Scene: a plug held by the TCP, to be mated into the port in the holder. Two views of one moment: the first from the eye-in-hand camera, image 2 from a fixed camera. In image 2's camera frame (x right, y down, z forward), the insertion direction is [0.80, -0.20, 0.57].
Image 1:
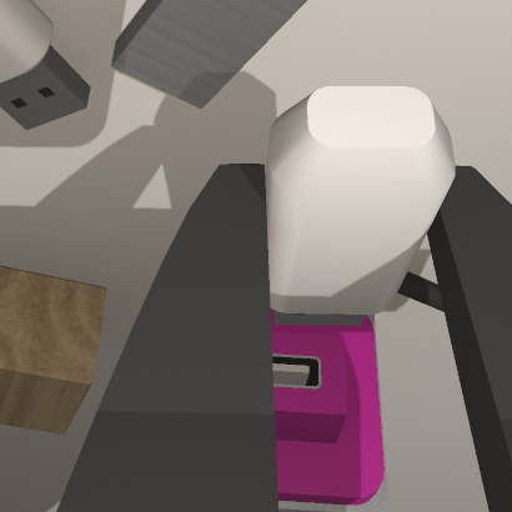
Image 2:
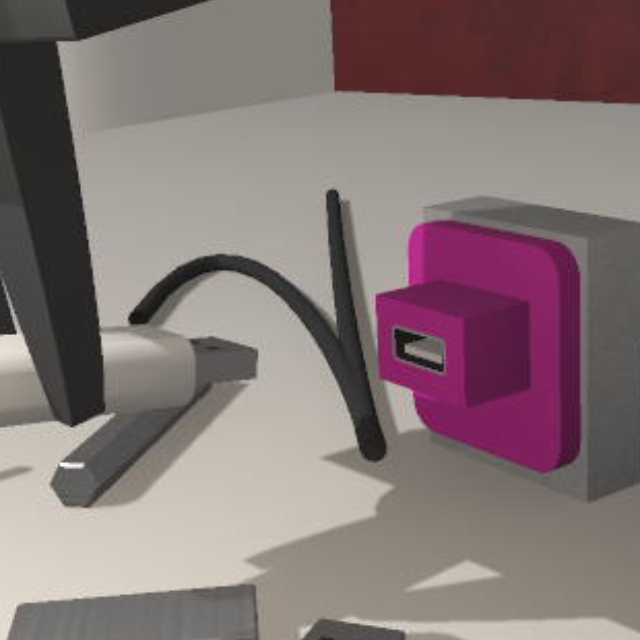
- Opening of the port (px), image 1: (282, 370)
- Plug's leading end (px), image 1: (316, 310)
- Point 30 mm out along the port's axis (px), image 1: (301, 287)
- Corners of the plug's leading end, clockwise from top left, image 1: (273, 294), (358, 295), (360, 326), (274, 325)
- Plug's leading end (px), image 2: (235, 357)
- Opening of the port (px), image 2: (419, 349)
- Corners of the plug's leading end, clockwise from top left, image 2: (213, 336), (258, 348), (257, 379), (213, 365)
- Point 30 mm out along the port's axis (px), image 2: (266, 391)
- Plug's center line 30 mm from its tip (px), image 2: (52, 374)
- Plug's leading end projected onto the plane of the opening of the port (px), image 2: (411, 313)
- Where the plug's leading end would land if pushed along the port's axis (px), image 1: (292, 403)
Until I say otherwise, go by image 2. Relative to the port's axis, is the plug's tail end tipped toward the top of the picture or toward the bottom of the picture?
Up
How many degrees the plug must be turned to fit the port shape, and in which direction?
2.0° clockwise
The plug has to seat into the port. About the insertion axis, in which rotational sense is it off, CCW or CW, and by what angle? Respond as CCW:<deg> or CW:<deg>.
CCW:2.0
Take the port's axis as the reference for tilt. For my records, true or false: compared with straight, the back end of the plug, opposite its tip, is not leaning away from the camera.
True
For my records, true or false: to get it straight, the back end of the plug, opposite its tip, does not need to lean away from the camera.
False
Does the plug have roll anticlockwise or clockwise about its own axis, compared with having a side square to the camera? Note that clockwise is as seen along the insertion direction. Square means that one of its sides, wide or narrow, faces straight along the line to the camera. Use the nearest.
Clockwise
